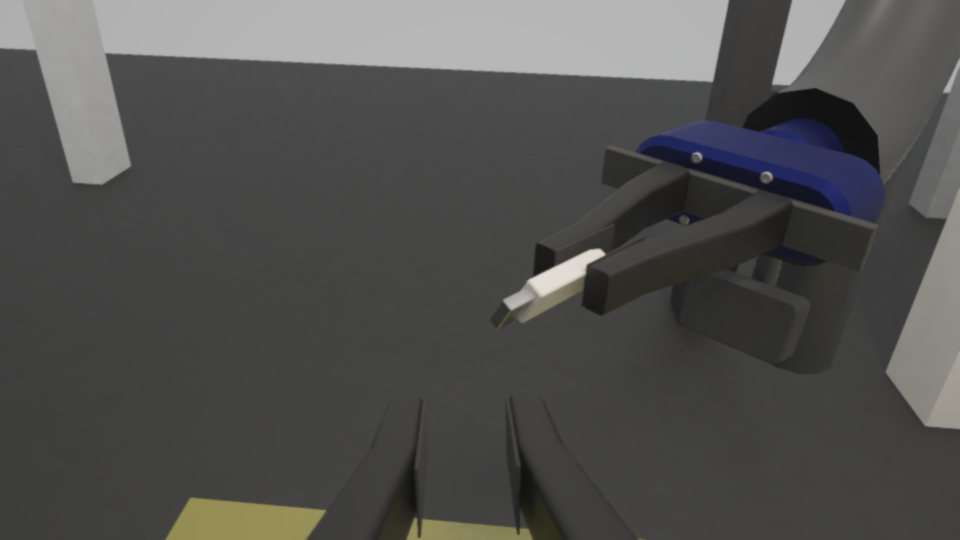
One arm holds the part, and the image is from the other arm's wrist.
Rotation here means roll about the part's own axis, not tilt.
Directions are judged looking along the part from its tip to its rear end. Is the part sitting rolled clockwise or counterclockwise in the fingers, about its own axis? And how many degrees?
clockwise, 28.5 degrees
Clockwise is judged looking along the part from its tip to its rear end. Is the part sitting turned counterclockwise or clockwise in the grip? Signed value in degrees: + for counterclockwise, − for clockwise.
-28.5
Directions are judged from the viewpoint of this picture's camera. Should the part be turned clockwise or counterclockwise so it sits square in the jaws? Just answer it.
counterclockwise
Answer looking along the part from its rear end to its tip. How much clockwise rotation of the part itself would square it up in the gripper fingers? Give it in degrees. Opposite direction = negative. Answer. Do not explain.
28.5
